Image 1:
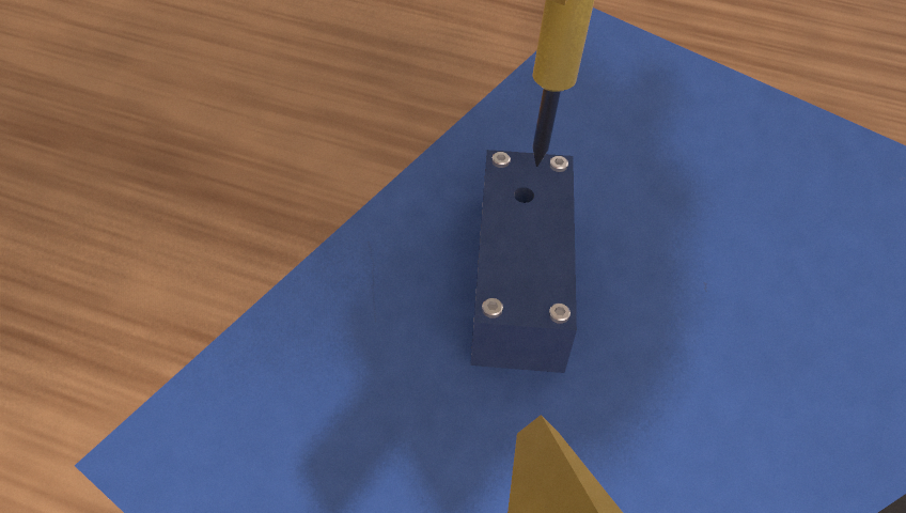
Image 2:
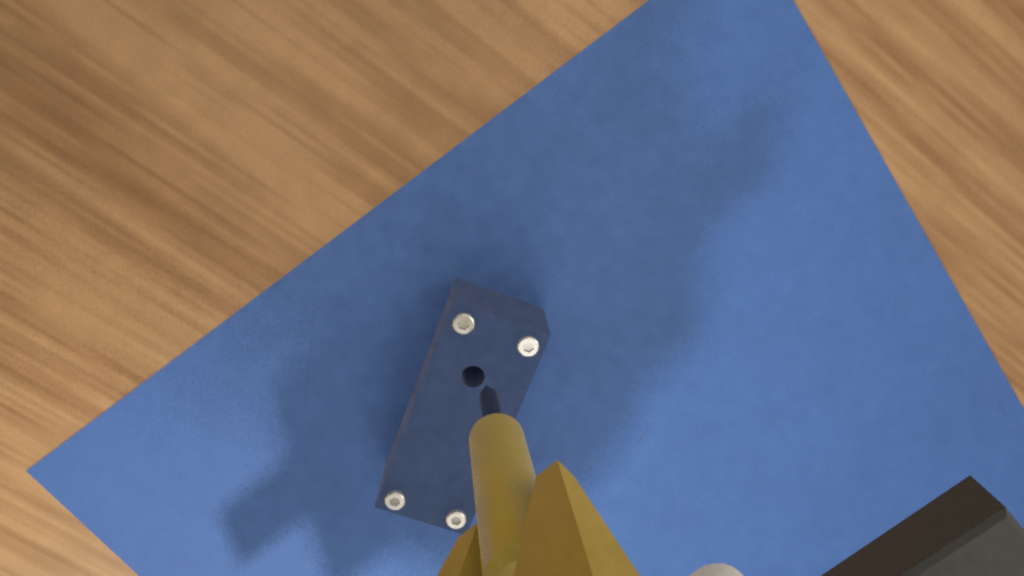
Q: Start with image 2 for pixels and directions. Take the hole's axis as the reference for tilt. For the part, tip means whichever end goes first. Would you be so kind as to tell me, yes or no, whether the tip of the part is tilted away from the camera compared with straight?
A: Yes
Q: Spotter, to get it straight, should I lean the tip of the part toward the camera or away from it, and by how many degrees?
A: Toward the camera, 4°
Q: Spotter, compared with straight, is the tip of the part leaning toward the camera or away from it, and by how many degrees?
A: Away from the camera, 4°
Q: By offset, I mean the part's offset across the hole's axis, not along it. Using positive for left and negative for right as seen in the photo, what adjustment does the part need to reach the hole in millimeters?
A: +4.2 mm
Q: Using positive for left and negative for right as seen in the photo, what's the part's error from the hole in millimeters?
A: -4.2 mm
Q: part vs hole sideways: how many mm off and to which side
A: 4.2 mm, right
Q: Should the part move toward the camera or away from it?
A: away
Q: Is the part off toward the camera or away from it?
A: toward
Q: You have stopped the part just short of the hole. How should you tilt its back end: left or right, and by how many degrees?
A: Left, 4°
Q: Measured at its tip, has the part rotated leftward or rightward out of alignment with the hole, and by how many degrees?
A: Leftward, 4°
